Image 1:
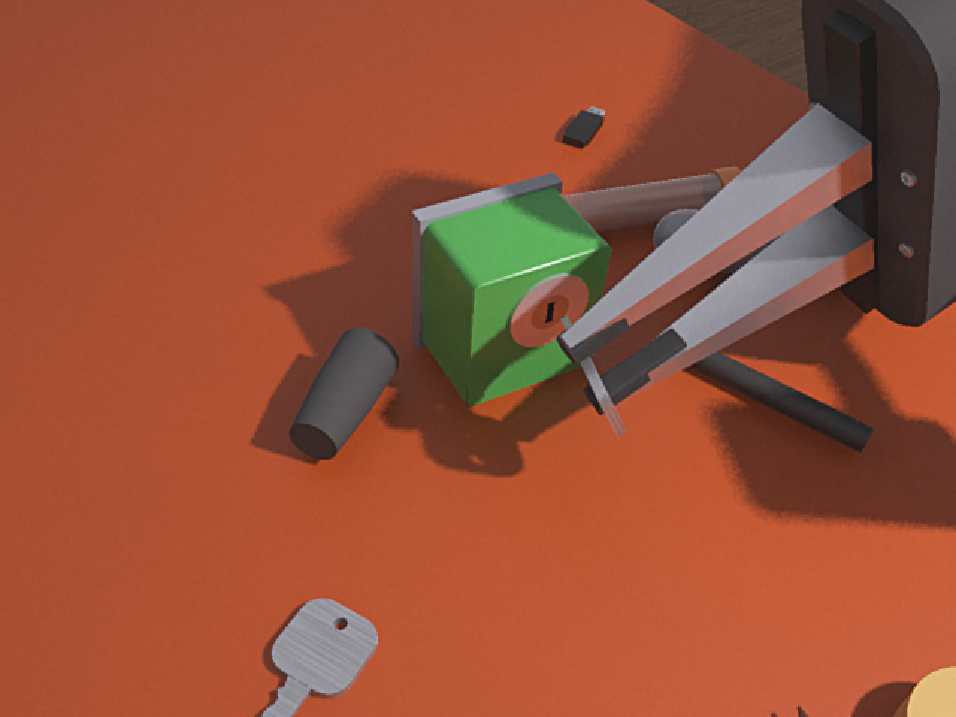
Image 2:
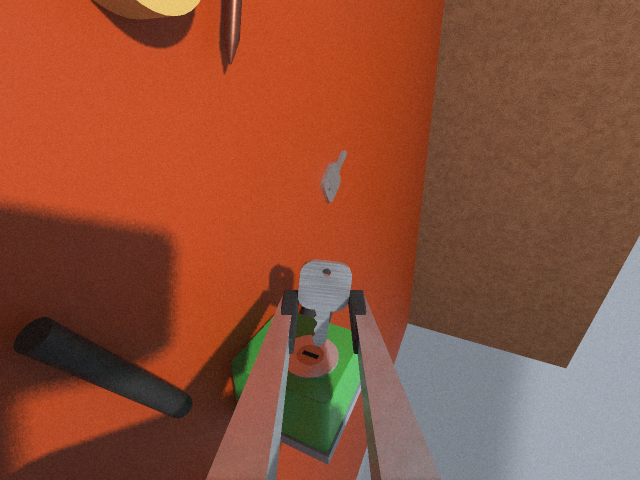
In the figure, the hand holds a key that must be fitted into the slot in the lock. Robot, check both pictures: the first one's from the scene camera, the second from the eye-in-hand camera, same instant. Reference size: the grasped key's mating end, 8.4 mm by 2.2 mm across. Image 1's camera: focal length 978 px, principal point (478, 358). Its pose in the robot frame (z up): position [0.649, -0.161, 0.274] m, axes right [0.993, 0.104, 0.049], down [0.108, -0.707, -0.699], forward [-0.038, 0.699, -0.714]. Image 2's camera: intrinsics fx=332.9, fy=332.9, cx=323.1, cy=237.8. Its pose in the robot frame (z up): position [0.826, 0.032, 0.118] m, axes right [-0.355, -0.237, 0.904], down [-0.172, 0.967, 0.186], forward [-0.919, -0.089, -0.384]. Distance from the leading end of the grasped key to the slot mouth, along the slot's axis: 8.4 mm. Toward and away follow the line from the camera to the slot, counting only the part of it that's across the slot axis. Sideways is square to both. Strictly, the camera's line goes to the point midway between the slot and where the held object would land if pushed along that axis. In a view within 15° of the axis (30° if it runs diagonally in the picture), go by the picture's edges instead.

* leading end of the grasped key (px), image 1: (565, 319)
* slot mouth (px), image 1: (549, 312)
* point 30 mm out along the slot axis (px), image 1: (599, 372)
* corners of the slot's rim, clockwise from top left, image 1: (547, 303), (555, 301), (552, 320), (545, 323)
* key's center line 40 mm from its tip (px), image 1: (609, 408)
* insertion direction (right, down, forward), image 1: [-0.47, -0.65, 0.60]
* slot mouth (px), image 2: (310, 354)
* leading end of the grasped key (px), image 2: (317, 345)
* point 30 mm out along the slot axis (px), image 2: (309, 308)
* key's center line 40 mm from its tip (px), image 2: (326, 271)
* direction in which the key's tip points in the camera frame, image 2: [-0.12, 0.96, 0.26]
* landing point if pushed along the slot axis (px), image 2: (317, 357)
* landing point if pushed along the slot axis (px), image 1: (551, 302)
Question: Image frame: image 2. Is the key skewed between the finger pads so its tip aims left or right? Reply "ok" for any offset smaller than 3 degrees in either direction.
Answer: left
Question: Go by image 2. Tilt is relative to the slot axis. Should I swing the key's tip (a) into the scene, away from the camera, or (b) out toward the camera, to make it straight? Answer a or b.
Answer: a
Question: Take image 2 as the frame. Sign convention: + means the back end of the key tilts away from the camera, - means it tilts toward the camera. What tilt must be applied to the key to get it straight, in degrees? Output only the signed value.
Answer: -11
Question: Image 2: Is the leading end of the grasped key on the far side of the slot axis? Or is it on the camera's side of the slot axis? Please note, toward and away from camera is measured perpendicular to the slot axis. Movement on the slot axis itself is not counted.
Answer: camera's side
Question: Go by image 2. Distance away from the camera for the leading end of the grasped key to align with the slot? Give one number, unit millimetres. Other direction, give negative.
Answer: 2.0
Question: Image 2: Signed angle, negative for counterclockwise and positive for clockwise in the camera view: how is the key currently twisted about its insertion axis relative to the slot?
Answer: -25°
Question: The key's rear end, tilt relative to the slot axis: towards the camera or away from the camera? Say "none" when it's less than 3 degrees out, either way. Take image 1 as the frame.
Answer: towards
